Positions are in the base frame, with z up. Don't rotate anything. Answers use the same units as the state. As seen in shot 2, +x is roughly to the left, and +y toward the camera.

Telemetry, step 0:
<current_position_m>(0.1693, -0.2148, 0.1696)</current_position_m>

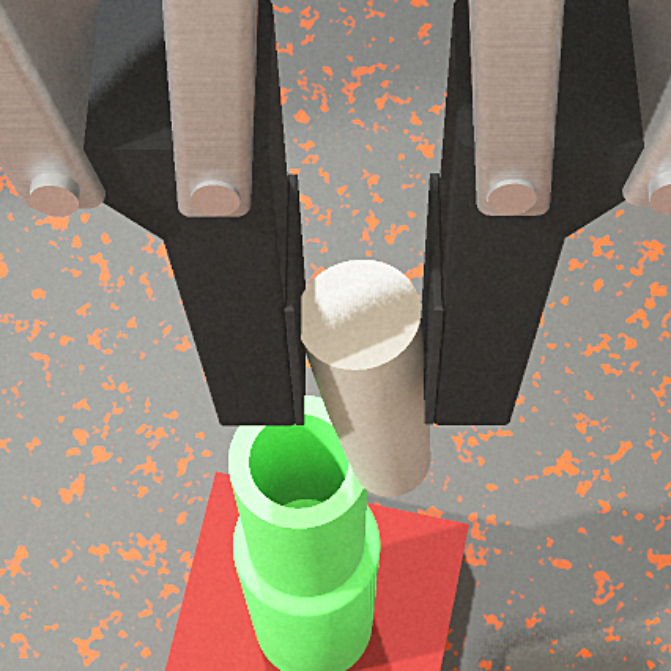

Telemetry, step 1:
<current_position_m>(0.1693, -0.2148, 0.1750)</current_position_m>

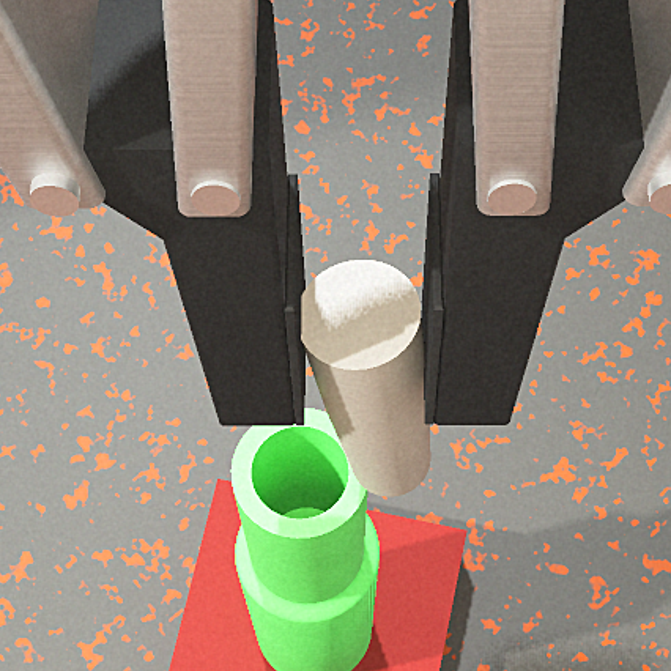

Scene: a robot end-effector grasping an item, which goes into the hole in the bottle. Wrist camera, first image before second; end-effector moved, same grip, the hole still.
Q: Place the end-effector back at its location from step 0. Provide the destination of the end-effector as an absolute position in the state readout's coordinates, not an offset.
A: (0.1693, -0.2148, 0.1696)
